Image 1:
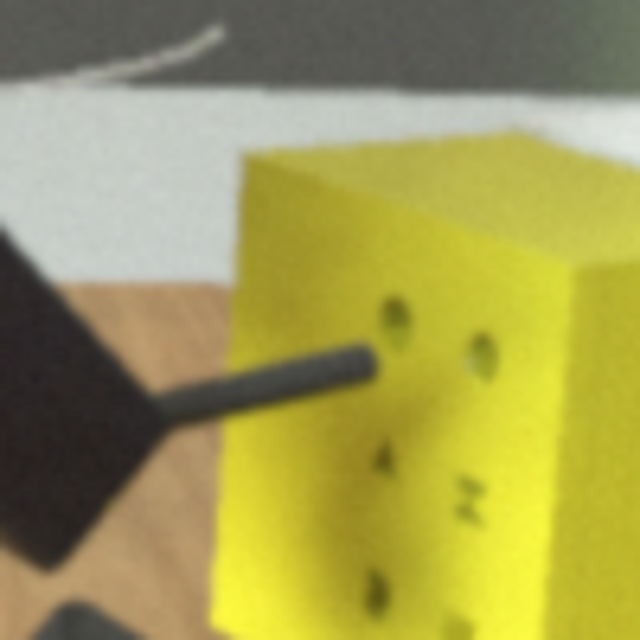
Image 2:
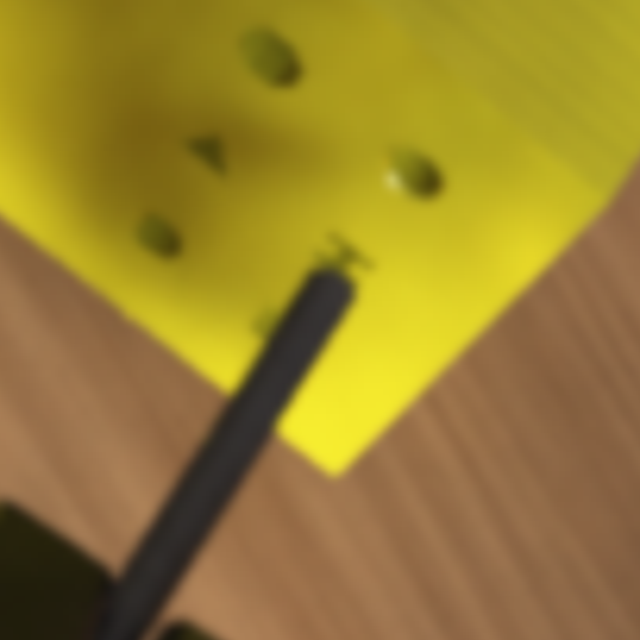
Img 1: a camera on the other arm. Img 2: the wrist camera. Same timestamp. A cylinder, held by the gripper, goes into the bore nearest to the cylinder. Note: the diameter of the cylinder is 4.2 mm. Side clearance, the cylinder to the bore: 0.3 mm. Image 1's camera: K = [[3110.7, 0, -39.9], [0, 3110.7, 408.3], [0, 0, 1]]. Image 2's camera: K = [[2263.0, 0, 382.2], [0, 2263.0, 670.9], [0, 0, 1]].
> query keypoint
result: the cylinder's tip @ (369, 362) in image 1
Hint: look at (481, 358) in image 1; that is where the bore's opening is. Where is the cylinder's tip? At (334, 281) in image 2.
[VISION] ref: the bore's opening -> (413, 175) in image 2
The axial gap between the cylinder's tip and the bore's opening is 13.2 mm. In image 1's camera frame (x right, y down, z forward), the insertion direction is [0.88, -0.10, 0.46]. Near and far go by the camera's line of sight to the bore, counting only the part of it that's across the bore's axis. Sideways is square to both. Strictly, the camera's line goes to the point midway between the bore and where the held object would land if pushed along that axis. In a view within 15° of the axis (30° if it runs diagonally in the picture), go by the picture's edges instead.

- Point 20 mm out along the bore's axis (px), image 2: (284, 347)
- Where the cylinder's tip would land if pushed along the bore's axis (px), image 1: (482, 349)
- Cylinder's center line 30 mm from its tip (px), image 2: (135, 601)
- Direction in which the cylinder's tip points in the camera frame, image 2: [0.45, -0.80, 0.39]
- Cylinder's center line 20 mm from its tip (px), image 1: (196, 404)
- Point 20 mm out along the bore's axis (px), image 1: (307, 378)
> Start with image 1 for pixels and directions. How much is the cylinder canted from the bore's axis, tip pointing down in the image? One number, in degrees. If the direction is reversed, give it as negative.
-6
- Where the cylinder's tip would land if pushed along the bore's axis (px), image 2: (418, 169)
